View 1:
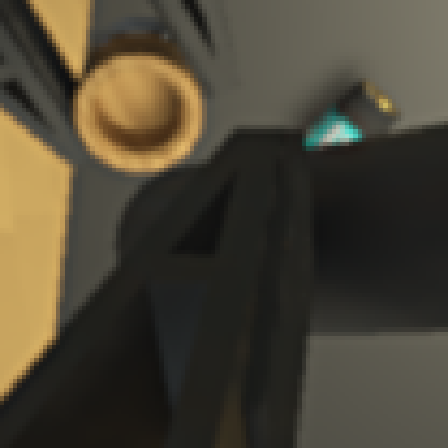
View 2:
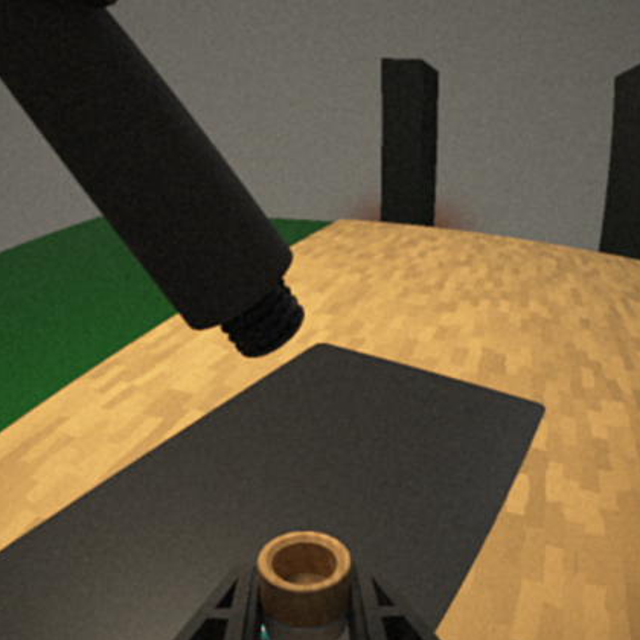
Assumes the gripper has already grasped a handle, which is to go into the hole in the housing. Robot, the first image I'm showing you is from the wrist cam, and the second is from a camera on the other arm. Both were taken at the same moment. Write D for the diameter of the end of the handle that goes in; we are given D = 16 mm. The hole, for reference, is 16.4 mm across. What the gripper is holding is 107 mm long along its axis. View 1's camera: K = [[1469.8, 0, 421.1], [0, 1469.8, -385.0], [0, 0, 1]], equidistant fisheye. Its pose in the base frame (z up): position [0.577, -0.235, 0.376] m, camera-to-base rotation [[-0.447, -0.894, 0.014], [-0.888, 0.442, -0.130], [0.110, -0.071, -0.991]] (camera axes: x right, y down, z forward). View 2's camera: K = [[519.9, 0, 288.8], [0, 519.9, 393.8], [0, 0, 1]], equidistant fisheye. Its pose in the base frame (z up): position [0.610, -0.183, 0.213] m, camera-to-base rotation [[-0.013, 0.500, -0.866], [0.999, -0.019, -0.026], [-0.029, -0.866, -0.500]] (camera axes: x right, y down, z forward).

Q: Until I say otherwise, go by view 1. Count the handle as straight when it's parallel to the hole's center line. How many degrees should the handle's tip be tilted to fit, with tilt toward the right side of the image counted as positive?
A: 18°

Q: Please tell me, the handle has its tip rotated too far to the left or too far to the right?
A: Too far to the left.

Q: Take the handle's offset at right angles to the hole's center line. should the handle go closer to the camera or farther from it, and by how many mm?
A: farther from the camera, 1.1 mm

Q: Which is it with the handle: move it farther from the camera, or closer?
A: Move it farther from the camera, 1.1 mm.

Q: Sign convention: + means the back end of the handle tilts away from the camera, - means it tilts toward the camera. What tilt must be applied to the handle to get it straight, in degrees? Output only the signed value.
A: +29

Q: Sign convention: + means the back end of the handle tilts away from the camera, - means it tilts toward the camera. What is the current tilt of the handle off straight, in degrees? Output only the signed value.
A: -29

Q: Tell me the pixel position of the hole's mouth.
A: (138, 114)

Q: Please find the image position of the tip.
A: (172, 252)

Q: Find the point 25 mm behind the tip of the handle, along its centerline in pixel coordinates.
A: (233, 247)

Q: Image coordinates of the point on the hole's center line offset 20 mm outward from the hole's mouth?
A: (136, 158)

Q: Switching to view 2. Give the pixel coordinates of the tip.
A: (272, 332)

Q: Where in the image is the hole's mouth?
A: (304, 558)

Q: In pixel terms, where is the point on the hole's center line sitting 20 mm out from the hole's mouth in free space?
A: (303, 492)

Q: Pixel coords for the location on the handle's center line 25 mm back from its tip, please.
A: (199, 234)

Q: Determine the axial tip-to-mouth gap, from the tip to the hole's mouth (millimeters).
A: 56.8

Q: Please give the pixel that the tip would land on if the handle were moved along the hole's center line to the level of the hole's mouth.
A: (281, 553)

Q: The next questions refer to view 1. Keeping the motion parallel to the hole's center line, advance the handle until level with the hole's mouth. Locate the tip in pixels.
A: (171, 110)

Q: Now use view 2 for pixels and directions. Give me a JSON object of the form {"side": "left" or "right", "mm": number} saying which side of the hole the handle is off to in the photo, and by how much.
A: {"side": "left", "mm": 5.6}

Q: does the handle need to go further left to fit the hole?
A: no
